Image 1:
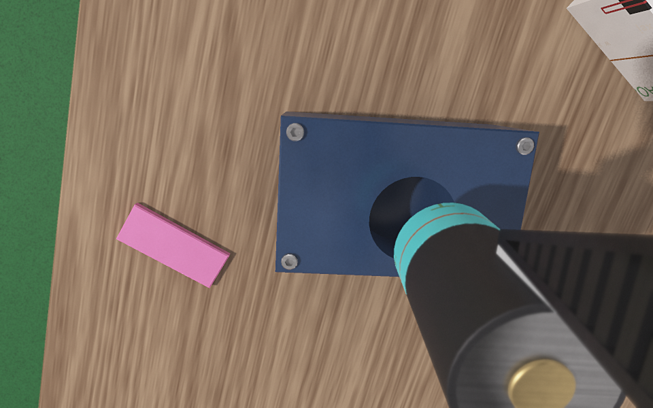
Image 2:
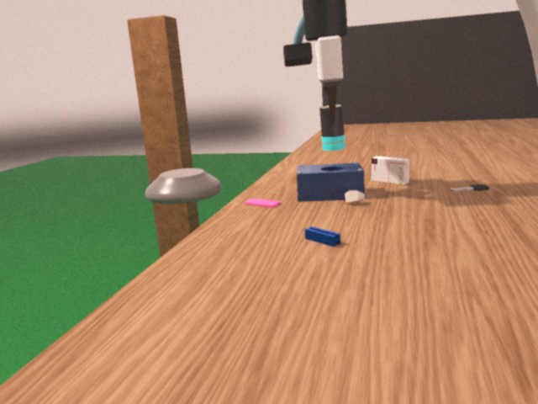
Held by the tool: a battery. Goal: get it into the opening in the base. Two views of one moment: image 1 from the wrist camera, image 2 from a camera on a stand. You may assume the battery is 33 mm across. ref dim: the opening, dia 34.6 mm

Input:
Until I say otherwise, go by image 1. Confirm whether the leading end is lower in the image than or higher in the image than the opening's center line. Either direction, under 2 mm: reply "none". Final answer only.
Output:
none
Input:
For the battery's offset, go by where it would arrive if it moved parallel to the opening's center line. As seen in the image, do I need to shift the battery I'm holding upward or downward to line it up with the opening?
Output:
upward
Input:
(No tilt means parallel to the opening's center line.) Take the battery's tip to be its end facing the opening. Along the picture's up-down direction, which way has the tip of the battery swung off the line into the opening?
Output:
Upward
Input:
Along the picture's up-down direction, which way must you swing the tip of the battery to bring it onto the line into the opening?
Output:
Downward
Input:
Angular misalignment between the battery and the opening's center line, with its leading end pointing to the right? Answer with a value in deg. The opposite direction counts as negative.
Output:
3
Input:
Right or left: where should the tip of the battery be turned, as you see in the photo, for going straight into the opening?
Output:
left
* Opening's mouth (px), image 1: x=413, y=220
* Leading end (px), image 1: x=445, y=251
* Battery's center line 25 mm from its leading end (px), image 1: x=471, y=289
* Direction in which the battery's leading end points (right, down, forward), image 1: [0.00, -0.28, 0.96]
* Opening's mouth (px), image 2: x=332, y=168
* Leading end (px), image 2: x=333, y=148
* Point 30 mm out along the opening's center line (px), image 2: x=331, y=148
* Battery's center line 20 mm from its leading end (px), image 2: x=332, y=134
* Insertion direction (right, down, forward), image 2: [0.06, 0.96, 0.27]
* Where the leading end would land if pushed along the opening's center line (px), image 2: x=334, y=168
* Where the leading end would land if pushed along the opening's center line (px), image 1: x=419, y=223
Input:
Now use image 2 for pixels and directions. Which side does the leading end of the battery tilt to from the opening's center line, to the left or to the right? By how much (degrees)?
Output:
Right, 2 degrees
